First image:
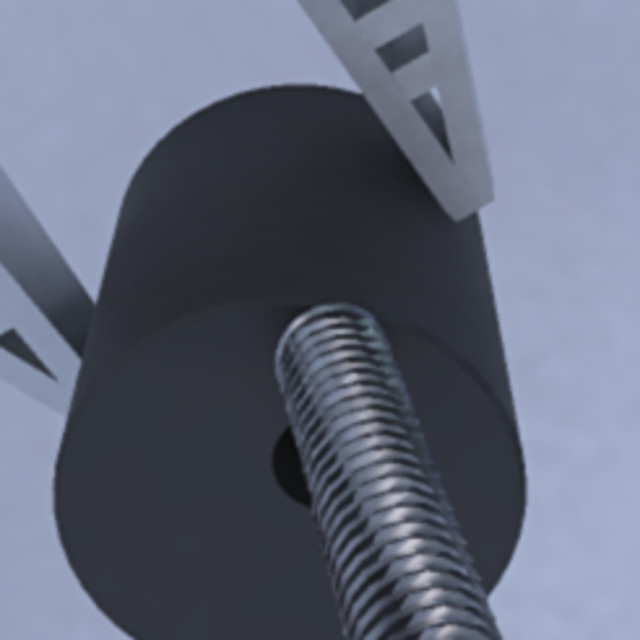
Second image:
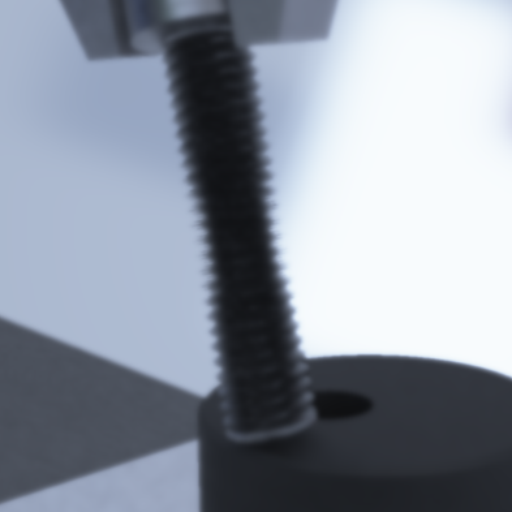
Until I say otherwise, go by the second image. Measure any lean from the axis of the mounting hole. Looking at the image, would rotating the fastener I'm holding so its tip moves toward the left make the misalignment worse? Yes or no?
No
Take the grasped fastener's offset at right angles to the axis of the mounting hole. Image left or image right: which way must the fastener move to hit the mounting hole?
Image right
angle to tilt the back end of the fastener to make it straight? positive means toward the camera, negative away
+6°
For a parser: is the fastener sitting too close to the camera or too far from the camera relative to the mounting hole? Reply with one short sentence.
It is too close to the camera.
